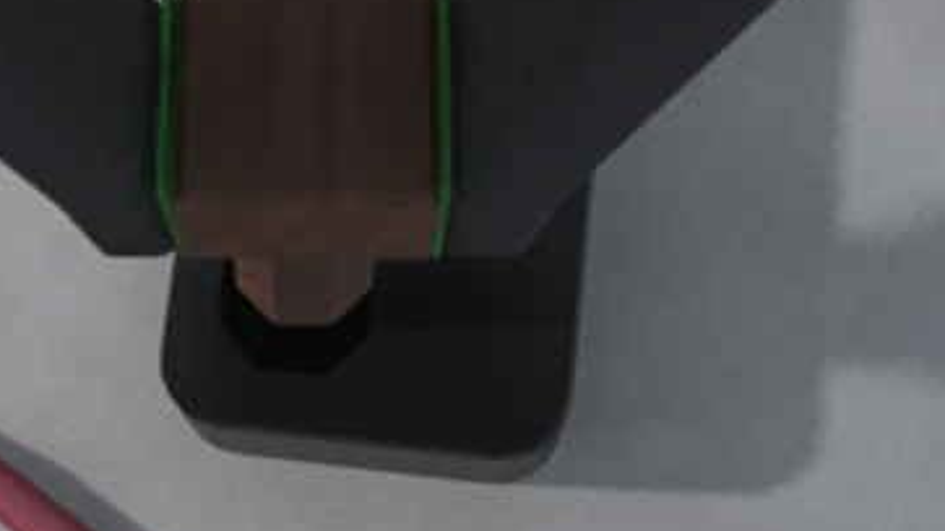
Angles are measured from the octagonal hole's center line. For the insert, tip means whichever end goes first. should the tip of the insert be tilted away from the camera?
yes

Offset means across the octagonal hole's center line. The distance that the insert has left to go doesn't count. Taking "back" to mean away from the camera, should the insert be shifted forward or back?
forward

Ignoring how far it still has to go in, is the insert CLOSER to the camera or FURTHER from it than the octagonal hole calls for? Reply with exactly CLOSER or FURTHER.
FURTHER

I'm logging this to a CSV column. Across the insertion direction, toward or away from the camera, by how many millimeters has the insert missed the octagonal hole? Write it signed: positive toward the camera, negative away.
-4

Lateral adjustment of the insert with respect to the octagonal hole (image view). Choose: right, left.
Left

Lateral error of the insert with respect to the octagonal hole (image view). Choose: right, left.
Right

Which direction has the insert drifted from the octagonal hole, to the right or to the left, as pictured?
It has drifted to the right.

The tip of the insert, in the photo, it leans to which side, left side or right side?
left
